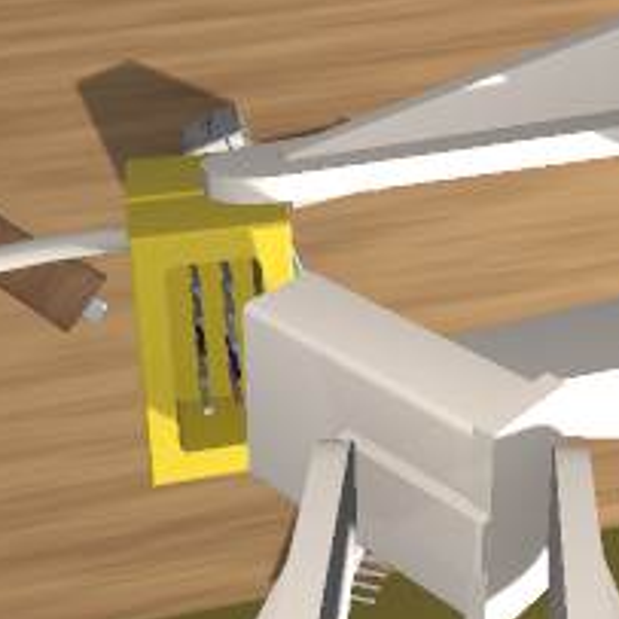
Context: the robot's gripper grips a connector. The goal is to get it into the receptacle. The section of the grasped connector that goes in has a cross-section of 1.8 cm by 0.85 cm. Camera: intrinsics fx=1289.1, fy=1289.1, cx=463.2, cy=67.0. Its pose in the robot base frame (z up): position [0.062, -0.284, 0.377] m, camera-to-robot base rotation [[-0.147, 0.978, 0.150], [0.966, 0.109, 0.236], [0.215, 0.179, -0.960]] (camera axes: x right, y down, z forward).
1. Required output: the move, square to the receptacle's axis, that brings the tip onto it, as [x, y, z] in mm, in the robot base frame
[0.5, -4.9, 0.2]
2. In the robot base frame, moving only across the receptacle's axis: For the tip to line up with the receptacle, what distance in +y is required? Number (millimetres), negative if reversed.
-4.9
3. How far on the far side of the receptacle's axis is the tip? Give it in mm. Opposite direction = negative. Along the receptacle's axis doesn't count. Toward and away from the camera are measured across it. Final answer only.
1.2
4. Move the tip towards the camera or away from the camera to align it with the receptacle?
towards
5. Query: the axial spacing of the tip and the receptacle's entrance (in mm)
4.5
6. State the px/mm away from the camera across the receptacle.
10.1
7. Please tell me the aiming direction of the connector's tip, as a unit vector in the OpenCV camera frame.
[-0.76, -0.25, 0.60]
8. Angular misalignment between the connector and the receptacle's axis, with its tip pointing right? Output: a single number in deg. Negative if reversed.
-32.5
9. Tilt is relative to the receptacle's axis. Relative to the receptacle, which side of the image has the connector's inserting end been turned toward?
Left
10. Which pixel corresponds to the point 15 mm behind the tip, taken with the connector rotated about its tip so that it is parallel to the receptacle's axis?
(302, 447)
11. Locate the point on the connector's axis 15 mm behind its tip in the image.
(401, 442)
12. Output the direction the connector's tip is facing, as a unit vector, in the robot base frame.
[-0.04, -0.62, -0.78]
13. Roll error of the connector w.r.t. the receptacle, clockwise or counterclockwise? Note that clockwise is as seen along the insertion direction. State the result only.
counterclockwise
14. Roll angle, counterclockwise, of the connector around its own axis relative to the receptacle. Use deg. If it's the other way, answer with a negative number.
2.0
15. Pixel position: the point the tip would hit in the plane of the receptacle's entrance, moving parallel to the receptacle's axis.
(273, 352)
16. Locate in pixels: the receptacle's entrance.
(220, 355)
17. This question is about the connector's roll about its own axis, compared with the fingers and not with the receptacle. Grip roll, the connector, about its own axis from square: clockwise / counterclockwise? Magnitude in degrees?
1.1 degrees clockwise
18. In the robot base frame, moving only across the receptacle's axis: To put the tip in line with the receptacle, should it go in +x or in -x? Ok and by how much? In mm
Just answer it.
0.5 mm +x
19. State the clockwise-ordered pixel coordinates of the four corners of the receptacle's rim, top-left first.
(163, 267), (260, 256), (274, 439), (180, 454)
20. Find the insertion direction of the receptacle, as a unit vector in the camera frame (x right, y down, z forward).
[-0.25, -0.17, 0.95]
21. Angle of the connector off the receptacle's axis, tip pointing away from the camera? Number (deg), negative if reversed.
-17.1
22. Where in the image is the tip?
(279, 371)
